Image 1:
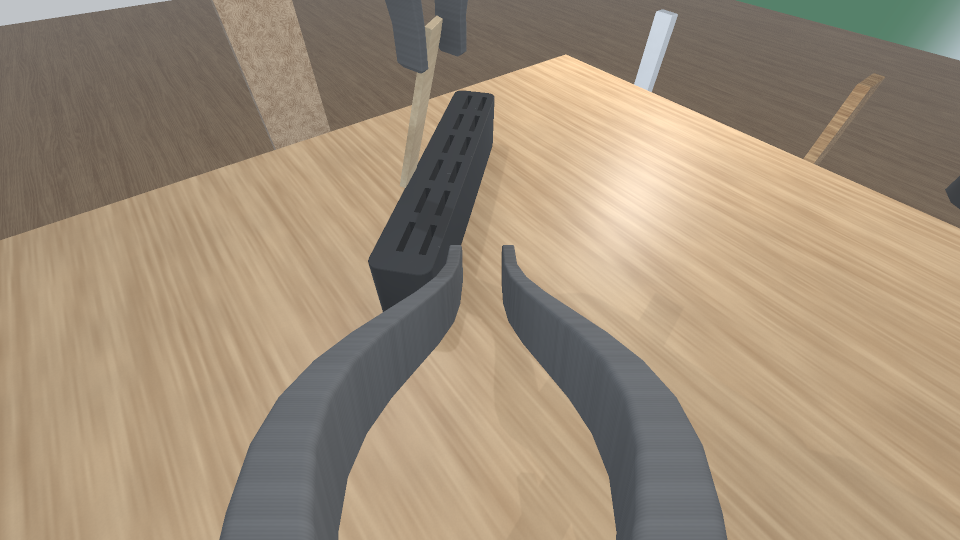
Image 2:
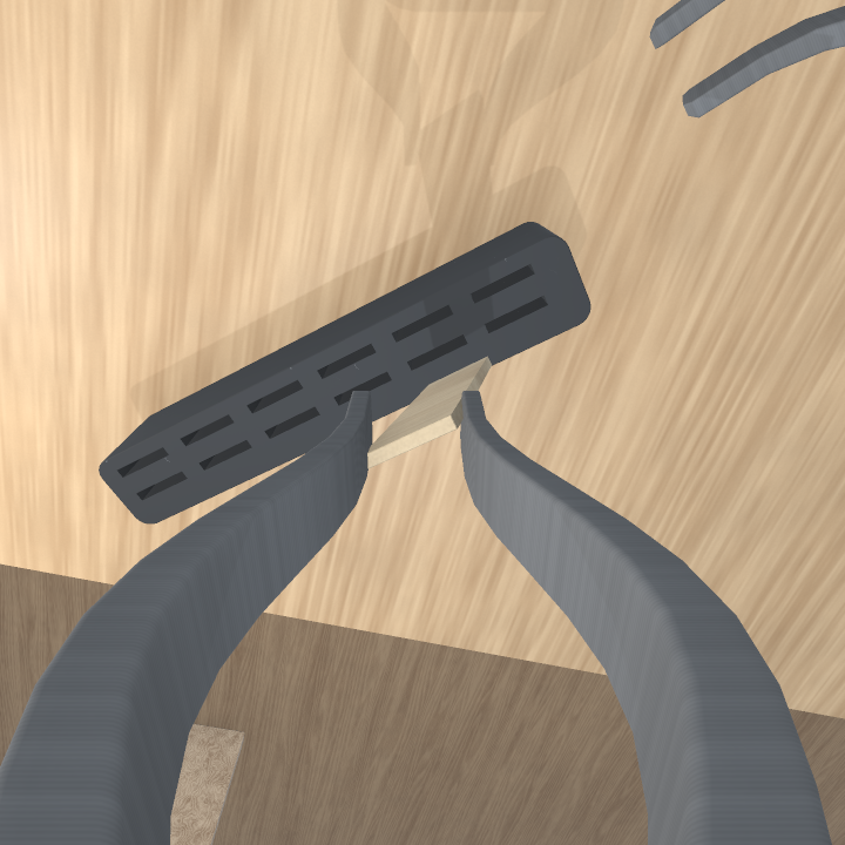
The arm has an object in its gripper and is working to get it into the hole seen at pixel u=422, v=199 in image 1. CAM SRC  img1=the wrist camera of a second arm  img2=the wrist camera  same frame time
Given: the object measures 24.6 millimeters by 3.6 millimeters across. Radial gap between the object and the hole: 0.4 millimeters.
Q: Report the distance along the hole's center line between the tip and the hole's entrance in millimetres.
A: 21.9 mm
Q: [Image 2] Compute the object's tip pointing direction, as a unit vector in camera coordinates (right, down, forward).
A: [0.21, -0.27, 0.94]
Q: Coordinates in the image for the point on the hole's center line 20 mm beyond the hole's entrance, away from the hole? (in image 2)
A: (438, 369)
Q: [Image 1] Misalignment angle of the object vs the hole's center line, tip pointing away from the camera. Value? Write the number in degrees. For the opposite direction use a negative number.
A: -1
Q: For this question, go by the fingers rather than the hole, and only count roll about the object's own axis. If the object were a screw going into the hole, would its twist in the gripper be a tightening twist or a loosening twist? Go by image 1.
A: It would be a loosening twist of 28 degrees.
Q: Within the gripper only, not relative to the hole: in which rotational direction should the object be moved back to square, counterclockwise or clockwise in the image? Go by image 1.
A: Clockwise
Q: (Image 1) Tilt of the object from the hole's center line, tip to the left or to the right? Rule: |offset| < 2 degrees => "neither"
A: left
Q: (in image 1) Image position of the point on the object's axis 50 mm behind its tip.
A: (422, 94)
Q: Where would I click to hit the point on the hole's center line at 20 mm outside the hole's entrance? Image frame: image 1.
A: (419, 174)
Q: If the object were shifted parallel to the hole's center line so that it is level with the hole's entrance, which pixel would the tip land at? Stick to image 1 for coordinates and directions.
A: (412, 205)
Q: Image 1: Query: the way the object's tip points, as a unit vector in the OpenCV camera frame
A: [-0.27, 0.69, 0.67]
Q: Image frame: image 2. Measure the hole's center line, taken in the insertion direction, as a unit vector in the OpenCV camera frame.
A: [0.00, -0.42, 0.91]
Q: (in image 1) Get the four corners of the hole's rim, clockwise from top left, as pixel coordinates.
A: (425, 187), (431, 188), (420, 212), (413, 212)
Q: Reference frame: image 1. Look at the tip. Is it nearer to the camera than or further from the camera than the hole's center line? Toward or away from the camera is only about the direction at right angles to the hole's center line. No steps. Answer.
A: nearer
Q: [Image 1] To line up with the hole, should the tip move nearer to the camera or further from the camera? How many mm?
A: further, 4.2 mm
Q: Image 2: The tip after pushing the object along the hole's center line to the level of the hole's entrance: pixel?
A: (456, 355)
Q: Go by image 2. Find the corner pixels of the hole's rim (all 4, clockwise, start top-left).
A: (406, 361), (463, 334), (467, 343), (411, 370)
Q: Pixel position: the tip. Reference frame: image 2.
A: (459, 374)
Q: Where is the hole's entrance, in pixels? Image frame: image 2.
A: (437, 352)
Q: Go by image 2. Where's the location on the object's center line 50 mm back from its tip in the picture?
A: (434, 408)
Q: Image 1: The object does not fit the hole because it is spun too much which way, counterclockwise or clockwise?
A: counterclockwise
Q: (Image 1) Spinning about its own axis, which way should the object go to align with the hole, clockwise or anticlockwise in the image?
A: It should go clockwise.
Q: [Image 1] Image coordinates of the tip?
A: (408, 176)
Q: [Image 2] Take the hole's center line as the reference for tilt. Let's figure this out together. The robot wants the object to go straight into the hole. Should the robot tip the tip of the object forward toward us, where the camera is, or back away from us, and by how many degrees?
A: Forward toward us, 11 degrees.
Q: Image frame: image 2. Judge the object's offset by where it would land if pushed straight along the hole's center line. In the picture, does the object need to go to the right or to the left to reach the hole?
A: It needs to go to the left.
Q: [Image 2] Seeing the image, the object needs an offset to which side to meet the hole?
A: The left
